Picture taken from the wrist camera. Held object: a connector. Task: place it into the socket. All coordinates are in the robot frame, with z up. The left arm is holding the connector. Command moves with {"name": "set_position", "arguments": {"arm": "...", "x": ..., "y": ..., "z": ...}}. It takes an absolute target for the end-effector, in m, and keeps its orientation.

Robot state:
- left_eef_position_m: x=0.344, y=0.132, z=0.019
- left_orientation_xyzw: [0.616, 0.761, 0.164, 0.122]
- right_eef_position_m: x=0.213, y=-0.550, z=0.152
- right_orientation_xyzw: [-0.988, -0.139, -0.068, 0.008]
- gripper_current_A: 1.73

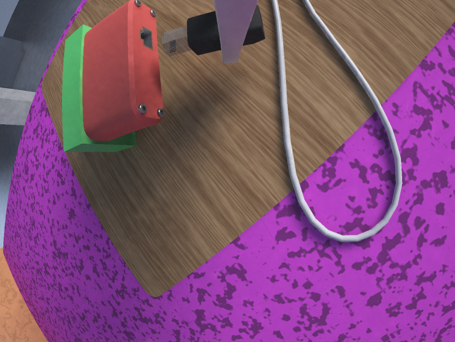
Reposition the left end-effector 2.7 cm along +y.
{"name": "set_position", "arguments": {"arm": "left", "x": 0.344, "y": 0.159, "z": 0.019}}
